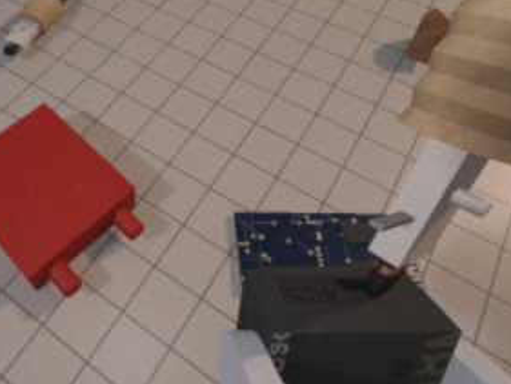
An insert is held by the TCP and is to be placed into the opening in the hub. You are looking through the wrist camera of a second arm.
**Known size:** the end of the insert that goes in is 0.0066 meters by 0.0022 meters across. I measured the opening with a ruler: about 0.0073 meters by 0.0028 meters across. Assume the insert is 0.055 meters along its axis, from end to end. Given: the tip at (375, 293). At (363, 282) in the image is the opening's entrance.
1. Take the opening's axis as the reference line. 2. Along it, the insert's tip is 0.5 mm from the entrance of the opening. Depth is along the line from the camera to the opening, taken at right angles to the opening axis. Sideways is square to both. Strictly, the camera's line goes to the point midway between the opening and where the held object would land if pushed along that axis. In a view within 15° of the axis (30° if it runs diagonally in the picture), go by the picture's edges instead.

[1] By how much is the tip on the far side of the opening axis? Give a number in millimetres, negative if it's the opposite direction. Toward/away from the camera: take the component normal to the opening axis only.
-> -2.3
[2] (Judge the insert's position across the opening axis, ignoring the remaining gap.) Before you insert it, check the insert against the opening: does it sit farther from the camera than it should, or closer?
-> Closer
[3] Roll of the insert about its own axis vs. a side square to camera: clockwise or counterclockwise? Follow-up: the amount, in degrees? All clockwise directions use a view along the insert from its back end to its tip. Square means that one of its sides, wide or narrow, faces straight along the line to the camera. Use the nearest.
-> 13° clockwise
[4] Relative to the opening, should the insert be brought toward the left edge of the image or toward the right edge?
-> It should be brought toward the left edge.
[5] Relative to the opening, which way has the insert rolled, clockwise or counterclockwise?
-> counterclockwise
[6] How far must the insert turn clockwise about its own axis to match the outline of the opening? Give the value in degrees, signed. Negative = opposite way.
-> 33
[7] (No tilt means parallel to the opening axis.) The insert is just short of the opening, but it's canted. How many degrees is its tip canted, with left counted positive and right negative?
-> +11°
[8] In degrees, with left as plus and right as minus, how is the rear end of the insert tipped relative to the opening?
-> -11°
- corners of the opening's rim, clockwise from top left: (333, 275), (382, 275), (394, 289), (342, 289)
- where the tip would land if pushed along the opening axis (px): (374, 296)
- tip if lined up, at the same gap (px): (364, 279)
